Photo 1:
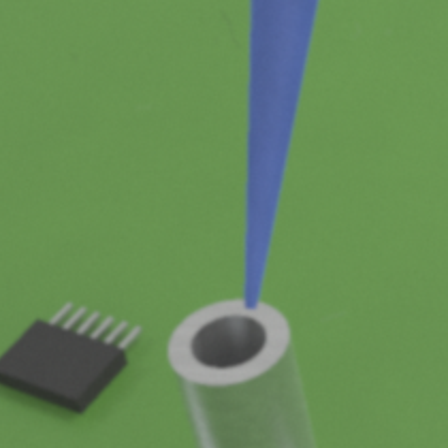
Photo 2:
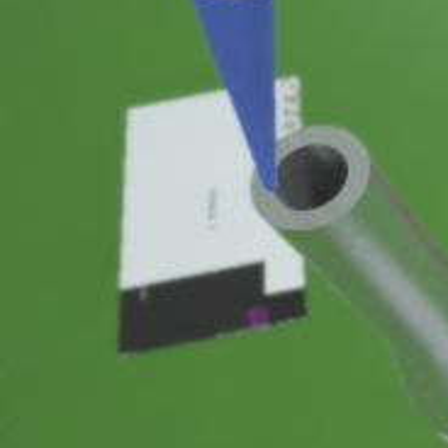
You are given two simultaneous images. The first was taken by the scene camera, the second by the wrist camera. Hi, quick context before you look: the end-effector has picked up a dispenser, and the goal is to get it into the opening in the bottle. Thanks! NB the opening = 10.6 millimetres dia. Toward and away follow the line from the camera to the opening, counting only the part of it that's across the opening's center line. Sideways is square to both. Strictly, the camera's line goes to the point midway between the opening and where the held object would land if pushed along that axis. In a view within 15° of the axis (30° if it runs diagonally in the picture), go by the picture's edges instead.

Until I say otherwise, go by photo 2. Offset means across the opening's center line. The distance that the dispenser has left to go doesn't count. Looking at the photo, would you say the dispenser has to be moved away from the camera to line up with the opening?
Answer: Yes
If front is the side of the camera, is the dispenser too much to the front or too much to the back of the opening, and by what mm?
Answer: Too much to the front, 6.0 mm.
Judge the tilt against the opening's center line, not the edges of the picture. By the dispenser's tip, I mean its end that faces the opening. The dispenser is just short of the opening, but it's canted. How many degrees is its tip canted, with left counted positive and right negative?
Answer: +15°
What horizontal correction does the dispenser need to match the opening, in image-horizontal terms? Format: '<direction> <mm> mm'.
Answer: right 4.6 mm
